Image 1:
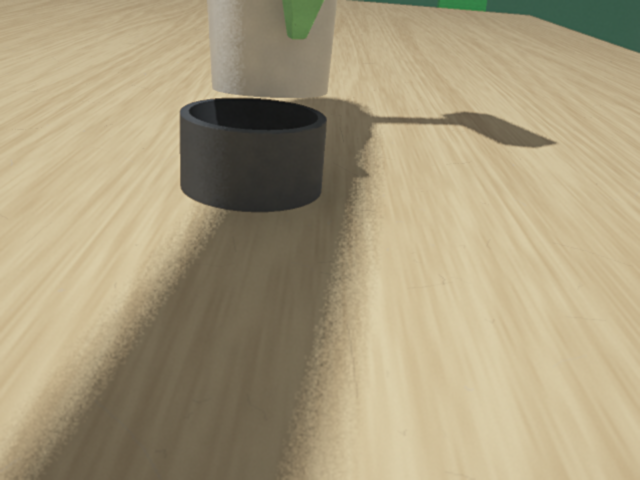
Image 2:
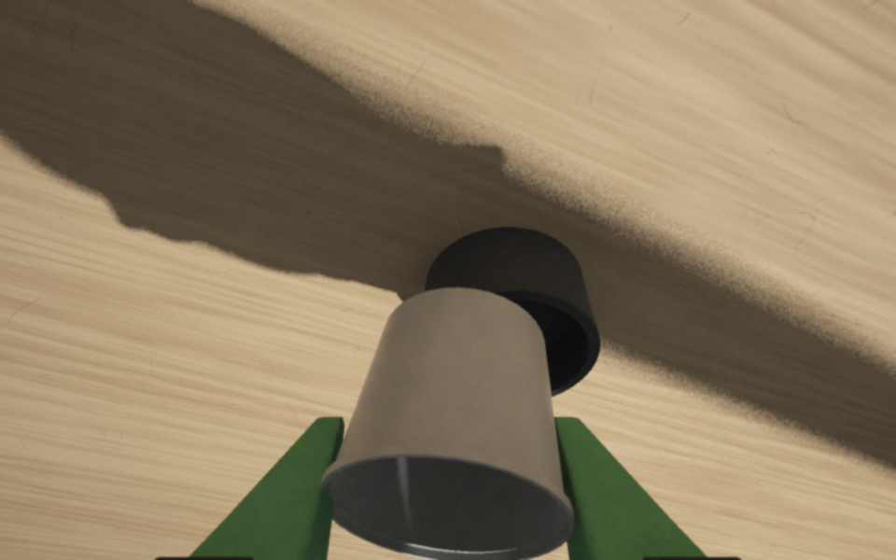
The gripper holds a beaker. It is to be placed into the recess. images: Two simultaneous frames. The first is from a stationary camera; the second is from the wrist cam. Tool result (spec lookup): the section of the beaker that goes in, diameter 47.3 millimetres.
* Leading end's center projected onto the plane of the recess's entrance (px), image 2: (462, 331)
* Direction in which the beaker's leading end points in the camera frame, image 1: [-0.05, 0.94, 0.33]
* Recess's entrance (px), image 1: (254, 113)

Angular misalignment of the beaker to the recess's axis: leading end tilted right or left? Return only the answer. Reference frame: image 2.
Right

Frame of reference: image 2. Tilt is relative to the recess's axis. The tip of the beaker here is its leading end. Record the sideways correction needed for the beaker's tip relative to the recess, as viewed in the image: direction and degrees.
Left, 5°
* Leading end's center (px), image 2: (462, 346)

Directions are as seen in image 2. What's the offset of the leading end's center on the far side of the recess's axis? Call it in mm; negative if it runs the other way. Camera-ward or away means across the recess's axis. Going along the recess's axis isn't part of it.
-12.1

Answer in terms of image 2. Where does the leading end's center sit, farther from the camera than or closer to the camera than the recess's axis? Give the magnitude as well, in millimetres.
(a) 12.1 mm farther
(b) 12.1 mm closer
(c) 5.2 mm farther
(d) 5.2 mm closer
b
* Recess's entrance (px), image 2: (508, 355)
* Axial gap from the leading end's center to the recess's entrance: 5.9 mm

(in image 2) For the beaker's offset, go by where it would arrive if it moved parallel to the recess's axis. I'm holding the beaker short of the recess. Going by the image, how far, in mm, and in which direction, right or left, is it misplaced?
13.8 mm, left
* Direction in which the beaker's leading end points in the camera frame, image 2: [0.11, -0.66, 0.74]
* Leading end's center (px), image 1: (270, 90)
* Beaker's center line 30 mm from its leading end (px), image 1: (272, 13)
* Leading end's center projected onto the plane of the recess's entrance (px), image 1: (269, 104)
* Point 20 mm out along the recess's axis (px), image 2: (513, 410)
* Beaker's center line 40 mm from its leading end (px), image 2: (447, 480)
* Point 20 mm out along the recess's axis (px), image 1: (256, 61)

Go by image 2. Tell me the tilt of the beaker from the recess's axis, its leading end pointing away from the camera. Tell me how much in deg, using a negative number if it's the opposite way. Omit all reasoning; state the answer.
1

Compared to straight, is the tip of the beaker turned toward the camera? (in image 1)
Yes

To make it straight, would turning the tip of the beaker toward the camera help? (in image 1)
No
